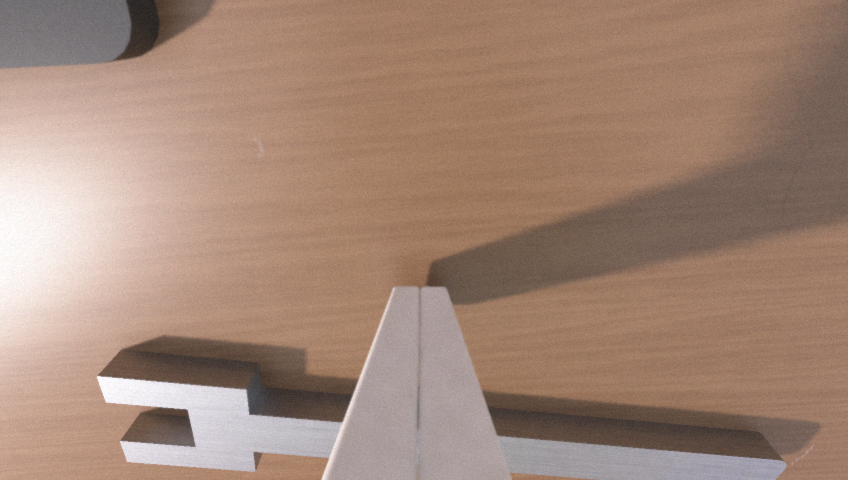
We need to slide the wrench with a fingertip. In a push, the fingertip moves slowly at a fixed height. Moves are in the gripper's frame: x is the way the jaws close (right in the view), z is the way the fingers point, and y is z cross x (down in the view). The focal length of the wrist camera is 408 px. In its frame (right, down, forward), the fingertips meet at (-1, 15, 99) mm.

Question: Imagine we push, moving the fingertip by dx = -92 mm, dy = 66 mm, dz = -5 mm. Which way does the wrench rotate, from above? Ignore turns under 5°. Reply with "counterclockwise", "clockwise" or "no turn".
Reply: counterclockwise

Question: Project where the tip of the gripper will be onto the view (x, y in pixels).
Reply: (128, 465)

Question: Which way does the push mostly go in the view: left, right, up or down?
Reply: left
